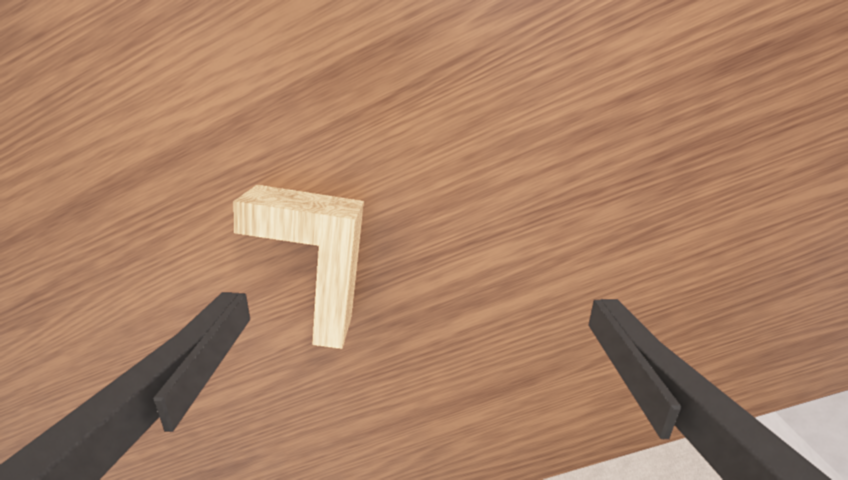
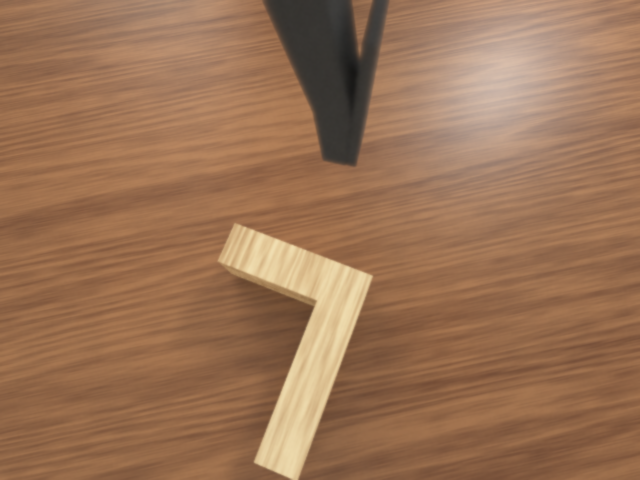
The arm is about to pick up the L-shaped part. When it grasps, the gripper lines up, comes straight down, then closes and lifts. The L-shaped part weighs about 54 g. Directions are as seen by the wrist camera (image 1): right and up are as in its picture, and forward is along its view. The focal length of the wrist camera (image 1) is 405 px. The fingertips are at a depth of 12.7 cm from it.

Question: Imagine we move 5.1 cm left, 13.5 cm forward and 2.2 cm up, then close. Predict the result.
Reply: It's held firmly, and lifts cleanly.

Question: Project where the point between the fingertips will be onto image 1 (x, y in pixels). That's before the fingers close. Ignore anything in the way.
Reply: [343, 239]

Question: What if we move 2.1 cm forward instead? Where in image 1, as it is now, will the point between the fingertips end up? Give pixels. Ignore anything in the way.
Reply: [420, 299]

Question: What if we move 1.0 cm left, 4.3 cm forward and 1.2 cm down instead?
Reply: [397, 319]

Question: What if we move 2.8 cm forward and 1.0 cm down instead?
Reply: [420, 322]

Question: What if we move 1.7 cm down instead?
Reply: [420, 364]

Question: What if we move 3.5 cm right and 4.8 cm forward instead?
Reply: [501, 290]

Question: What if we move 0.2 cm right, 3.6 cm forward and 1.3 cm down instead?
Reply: [425, 326]

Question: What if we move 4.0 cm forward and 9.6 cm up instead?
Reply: [421, 59]

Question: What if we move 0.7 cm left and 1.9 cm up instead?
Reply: [397, 249]
